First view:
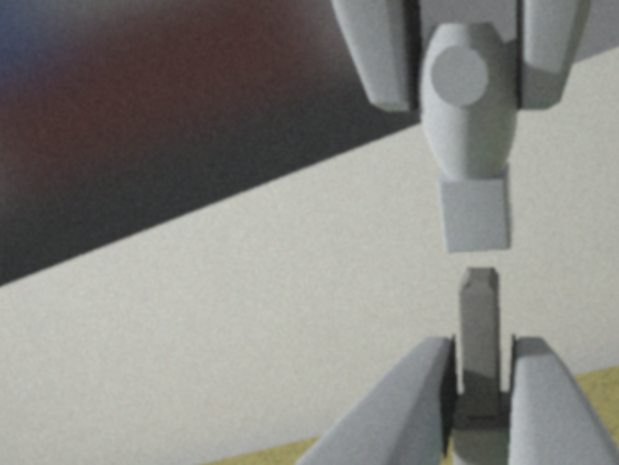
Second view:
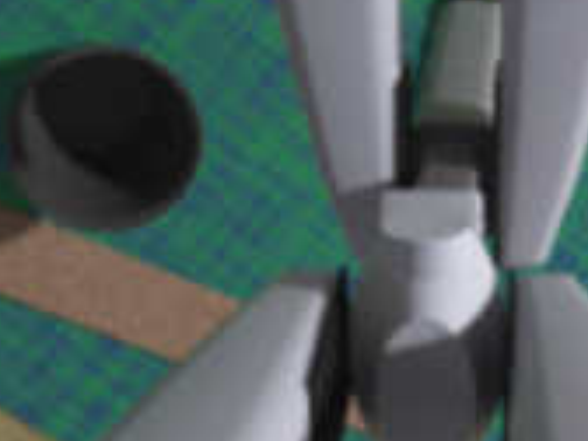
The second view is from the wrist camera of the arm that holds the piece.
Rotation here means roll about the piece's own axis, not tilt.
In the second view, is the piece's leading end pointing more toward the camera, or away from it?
away

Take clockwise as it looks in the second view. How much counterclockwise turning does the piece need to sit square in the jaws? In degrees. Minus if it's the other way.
0
